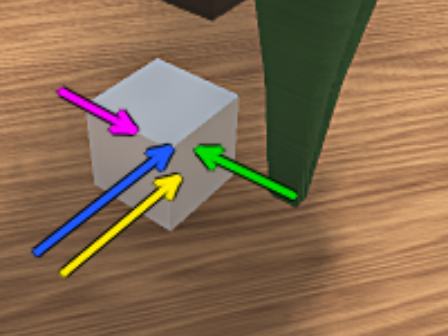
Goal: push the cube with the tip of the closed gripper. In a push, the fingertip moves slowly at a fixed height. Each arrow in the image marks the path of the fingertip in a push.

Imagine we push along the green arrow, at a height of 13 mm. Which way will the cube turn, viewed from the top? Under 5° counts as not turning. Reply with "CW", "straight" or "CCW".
CCW
